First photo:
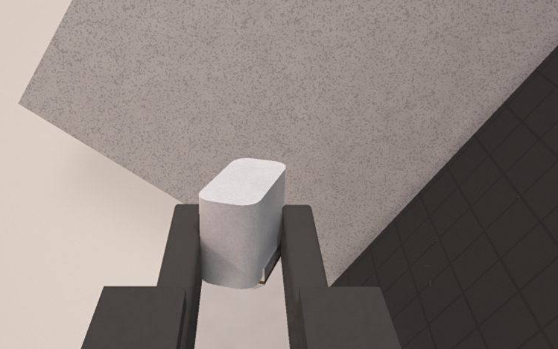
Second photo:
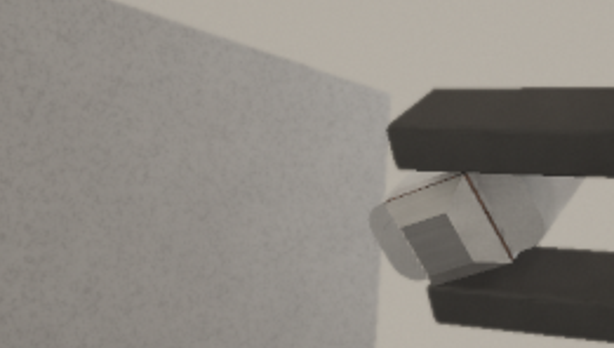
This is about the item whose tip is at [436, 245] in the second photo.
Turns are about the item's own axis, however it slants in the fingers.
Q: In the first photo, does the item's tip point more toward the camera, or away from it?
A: Away
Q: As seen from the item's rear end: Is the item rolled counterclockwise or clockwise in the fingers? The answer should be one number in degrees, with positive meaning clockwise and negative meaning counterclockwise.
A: +19
